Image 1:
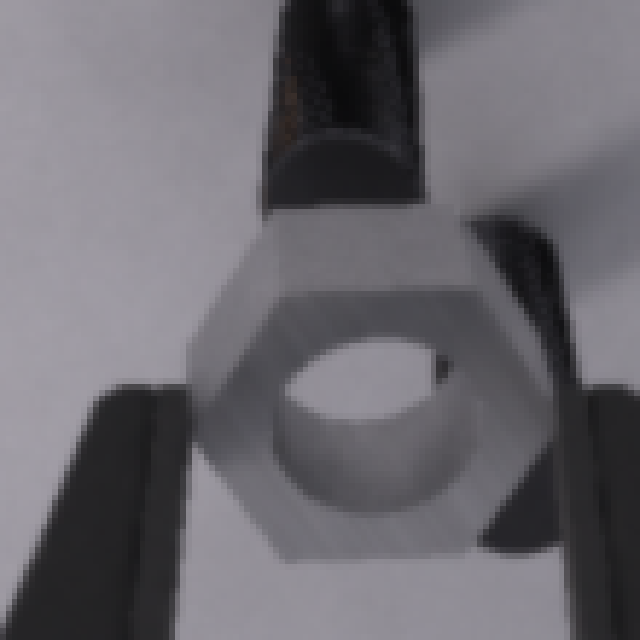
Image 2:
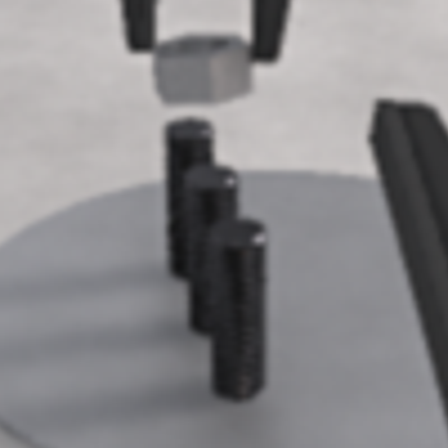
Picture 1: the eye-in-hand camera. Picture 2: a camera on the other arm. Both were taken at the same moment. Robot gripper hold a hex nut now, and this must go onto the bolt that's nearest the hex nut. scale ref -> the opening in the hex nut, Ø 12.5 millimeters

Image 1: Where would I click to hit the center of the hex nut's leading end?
[362, 338]

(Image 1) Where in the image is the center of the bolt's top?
[342, 209]

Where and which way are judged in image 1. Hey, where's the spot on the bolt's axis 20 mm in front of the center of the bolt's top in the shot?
[338, 341]

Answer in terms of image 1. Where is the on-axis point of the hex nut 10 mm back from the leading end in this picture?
[376, 427]

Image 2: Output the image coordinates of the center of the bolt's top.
[211, 174]

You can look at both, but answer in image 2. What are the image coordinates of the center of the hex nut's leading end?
[203, 91]

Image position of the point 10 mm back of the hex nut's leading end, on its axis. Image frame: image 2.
[200, 45]

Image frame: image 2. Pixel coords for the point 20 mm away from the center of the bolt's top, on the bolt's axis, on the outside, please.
[209, 87]

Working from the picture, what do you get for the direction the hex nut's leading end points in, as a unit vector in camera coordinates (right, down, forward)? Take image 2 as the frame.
[0.12, 0.97, 0.23]

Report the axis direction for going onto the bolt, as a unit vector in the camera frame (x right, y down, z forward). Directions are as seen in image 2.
[0.08, 0.94, 0.34]

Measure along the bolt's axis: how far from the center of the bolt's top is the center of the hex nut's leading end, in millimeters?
18.7 mm

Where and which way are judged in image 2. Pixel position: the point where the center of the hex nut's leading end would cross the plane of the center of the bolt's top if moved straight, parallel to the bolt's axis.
[205, 172]

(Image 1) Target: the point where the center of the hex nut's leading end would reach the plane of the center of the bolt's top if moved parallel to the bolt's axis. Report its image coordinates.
[363, 215]

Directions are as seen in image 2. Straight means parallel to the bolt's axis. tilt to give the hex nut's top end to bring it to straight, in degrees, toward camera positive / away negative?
+6°

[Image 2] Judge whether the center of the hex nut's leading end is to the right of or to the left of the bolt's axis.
left

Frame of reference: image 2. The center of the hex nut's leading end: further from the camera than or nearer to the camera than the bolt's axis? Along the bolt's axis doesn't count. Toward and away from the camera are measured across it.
further

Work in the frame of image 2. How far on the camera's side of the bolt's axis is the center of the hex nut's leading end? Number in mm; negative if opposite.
-0.9

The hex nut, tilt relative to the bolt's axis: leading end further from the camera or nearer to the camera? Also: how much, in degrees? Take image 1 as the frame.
nearer, 4°
